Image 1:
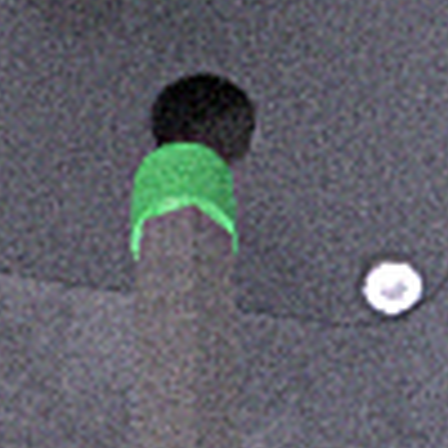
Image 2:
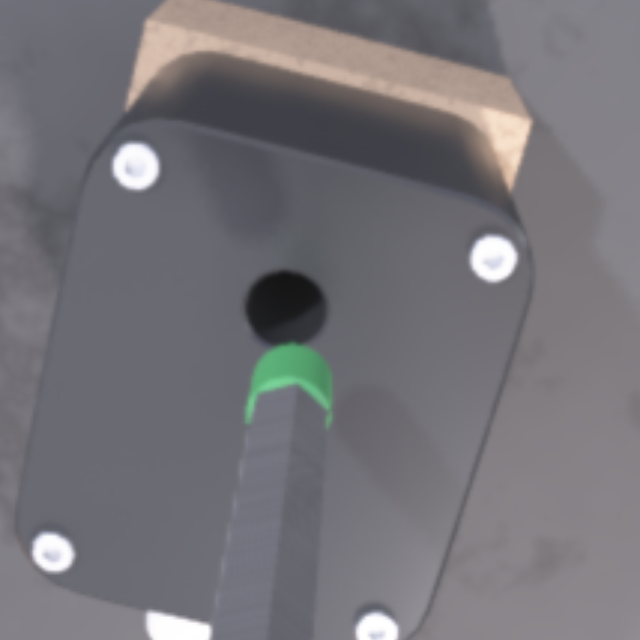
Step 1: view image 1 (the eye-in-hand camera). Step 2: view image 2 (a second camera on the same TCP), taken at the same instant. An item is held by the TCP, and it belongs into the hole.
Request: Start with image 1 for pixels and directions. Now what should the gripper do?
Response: Move the item 2 mm to the right and 2 mm further from the camera. Then push it straight in.
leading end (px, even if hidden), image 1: (183, 182)
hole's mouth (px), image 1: (202, 125)
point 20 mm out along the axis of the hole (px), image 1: (203, 246)
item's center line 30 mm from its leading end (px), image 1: (184, 393)
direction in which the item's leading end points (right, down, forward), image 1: [0.00, -0.65, 0.76]
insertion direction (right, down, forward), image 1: [0.00, -0.65, 0.76]
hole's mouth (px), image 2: (285, 310)
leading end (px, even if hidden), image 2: (293, 378)
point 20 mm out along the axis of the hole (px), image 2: (275, 381)
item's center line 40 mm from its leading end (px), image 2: (266, 582)
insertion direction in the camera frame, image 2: [0.01, -0.29, 0.96]
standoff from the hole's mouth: 14 mm
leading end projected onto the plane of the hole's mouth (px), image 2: (299, 330)
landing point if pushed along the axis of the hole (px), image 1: (183, 102)
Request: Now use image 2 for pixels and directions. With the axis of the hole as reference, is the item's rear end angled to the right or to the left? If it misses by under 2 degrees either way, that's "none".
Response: none
